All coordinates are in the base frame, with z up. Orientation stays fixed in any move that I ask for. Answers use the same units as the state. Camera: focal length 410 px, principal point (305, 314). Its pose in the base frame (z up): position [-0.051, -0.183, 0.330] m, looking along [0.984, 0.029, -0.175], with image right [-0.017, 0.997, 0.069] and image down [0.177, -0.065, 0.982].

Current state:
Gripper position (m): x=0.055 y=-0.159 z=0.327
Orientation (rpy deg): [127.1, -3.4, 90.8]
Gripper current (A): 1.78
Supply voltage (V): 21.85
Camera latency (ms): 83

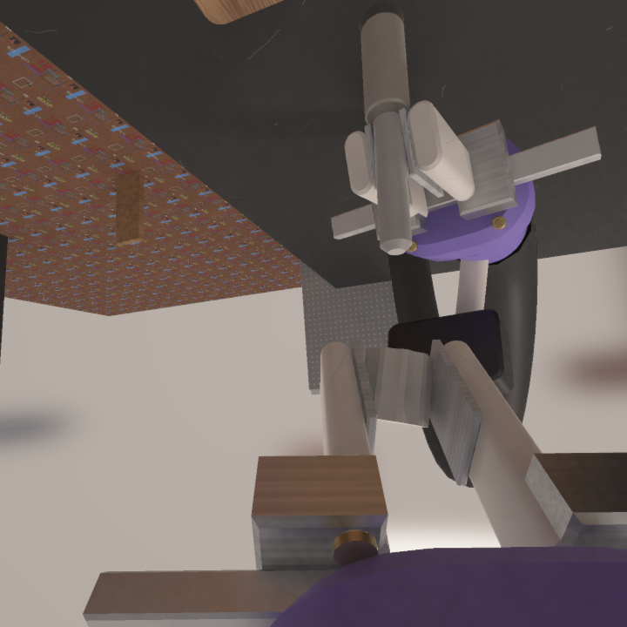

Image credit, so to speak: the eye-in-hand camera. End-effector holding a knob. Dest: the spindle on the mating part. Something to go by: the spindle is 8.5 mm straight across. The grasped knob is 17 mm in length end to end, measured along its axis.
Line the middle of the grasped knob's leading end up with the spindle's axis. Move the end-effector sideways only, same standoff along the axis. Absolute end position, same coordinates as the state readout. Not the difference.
x=0.053 y=-0.158 z=0.327
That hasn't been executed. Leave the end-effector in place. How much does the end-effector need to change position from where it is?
x=0.000 y=0.000 z=0.000
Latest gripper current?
1.78 A
